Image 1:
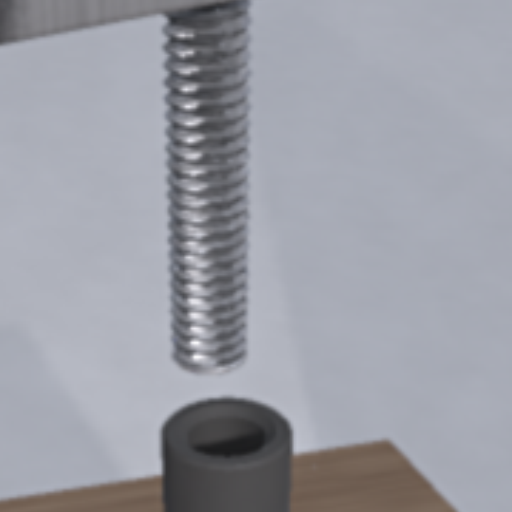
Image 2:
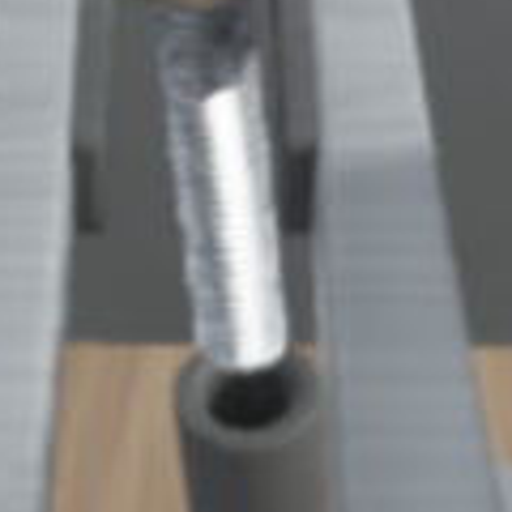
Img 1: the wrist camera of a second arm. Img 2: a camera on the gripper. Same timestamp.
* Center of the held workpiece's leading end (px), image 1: (209, 357)
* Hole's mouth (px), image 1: (226, 429)
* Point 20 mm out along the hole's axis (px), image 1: (227, 255)
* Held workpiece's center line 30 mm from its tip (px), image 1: (207, 55)
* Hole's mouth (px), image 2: (246, 388)
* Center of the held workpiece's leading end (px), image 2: (241, 340)
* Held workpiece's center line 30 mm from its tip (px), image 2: (213, 99)
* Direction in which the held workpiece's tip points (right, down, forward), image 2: [0.11, 0.77, 0.63]
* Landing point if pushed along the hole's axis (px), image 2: (248, 406)
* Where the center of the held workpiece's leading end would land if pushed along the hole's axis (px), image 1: (210, 435)
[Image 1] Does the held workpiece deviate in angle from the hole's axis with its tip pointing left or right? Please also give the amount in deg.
0 degrees
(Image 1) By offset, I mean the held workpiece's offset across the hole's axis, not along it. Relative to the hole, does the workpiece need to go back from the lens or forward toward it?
Back from the lens, 1.1 mm.
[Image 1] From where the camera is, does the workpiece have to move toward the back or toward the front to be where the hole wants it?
back
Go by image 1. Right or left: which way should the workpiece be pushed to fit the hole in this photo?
It should be pushed to the right.
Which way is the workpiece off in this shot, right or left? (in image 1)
It's off to the left.
